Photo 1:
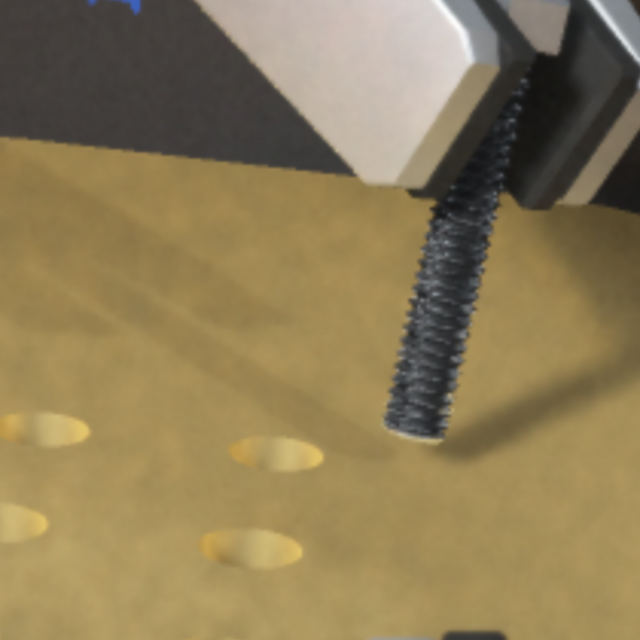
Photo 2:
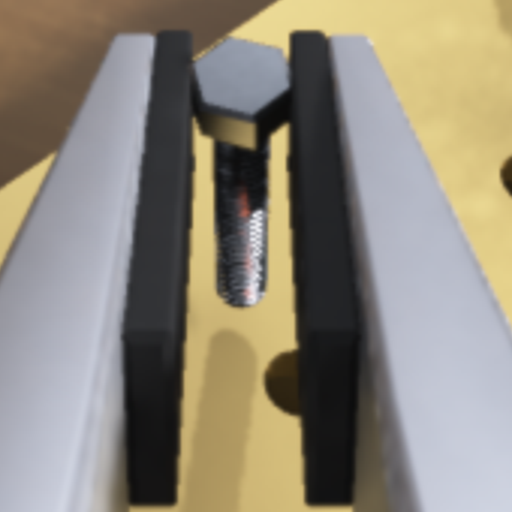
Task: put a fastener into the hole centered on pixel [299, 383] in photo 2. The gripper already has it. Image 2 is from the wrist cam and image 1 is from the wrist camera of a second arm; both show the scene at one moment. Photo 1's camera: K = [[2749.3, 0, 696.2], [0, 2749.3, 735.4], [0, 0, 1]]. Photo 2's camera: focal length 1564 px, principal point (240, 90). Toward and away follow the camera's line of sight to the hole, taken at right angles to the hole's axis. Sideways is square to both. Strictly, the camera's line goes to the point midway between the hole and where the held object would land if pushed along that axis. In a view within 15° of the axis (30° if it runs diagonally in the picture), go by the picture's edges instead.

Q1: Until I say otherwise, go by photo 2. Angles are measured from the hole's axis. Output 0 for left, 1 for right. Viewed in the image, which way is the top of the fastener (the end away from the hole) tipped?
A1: 0
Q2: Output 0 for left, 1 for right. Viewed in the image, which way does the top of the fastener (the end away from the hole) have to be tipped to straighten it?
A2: 1
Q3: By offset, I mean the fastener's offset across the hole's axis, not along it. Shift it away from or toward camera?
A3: Toward
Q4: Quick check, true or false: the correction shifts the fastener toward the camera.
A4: True
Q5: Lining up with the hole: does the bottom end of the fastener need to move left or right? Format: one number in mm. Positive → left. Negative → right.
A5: -6.9
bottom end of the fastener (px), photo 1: (413, 433)
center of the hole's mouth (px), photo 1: (275, 453)
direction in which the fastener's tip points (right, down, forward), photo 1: [-0.25, 0.92, 0.31]
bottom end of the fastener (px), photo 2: (241, 287)
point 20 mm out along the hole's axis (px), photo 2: (363, 248)
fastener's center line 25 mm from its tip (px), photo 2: (241, 88)
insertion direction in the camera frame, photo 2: [-0.18, 0.59, 0.79]
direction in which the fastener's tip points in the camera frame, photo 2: [0.00, 0.60, 0.80]
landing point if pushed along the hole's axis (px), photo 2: (235, 303)
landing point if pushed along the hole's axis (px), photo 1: (409, 473)
